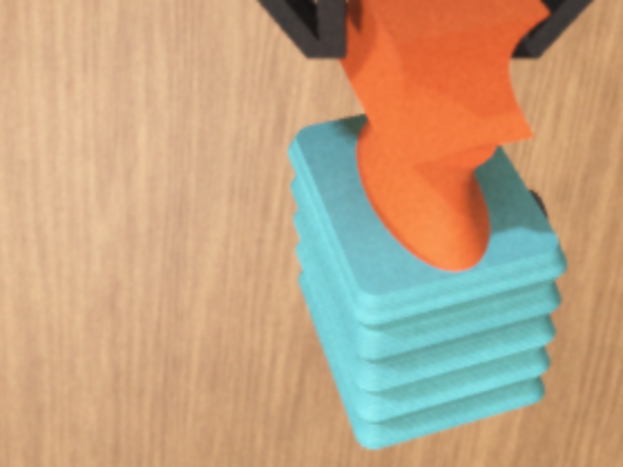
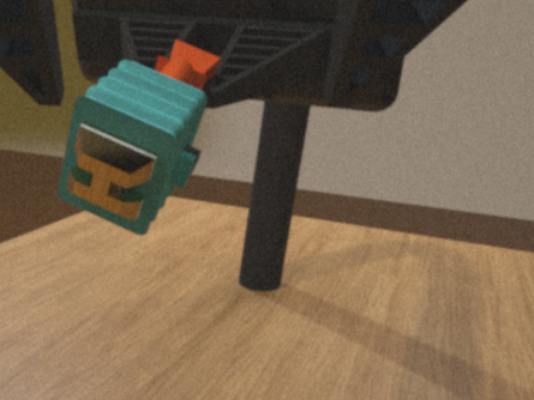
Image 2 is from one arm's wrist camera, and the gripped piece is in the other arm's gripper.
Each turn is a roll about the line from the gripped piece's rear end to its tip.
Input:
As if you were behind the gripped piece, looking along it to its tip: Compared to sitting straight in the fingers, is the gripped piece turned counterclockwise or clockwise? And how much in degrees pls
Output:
19 degrees counterclockwise

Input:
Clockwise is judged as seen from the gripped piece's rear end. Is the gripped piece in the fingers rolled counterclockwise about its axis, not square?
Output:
yes

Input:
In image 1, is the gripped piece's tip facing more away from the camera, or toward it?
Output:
away

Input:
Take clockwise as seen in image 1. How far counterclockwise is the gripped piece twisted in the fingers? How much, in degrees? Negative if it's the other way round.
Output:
19

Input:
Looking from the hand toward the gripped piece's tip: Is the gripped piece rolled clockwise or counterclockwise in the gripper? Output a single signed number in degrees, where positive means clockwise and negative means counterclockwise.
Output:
-19
